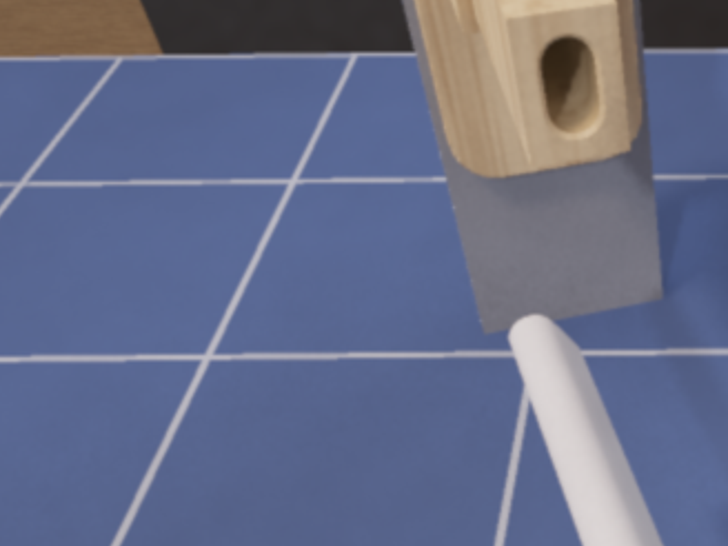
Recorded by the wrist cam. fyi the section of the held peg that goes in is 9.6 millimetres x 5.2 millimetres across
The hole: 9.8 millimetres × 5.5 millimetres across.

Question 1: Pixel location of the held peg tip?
x=546, y=347
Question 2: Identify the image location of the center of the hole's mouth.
x=571, y=88
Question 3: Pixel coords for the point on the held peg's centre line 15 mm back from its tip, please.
x=580, y=435
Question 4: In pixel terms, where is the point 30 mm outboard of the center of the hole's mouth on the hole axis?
x=646, y=253
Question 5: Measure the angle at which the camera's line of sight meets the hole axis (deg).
26.9
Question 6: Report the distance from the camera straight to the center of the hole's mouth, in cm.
11.8 cm
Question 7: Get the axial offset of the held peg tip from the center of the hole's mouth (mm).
9.7
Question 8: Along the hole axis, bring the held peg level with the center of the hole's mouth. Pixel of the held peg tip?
x=529, y=296
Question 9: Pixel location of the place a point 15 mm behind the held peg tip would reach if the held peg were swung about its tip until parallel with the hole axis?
x=574, y=436
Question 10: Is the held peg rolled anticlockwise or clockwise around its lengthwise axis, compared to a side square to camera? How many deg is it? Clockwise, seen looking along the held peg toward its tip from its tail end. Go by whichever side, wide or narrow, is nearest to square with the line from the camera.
21.8° anticlockwise
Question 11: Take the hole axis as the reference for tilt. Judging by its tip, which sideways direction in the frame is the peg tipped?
Left
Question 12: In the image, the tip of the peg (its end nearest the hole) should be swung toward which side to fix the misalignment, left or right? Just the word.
right
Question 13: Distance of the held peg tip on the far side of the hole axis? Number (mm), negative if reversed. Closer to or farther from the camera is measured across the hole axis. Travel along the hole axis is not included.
21.4
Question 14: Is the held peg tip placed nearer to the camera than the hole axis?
no
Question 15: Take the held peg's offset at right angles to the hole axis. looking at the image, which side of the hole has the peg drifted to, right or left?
left
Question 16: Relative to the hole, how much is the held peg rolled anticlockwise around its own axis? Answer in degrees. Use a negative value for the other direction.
30.5
